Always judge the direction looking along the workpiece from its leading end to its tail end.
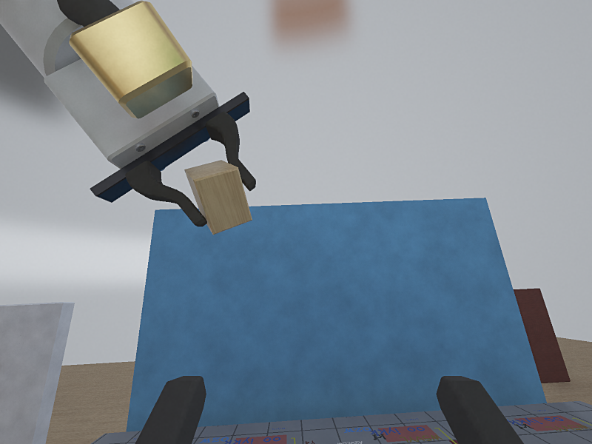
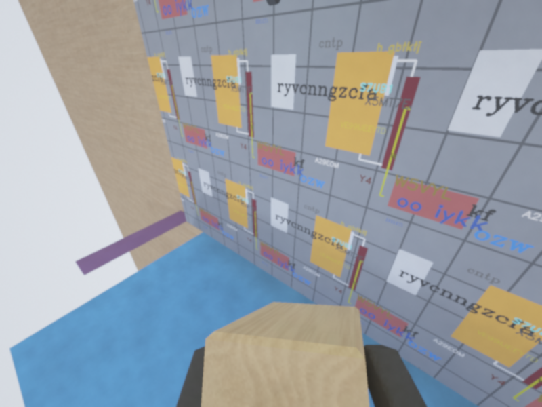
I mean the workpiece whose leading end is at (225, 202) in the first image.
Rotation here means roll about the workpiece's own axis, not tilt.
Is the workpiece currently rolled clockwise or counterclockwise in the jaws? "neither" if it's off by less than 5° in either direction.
Clockwise
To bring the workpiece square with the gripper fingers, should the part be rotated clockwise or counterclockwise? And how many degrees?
Counterclockwise, 19°
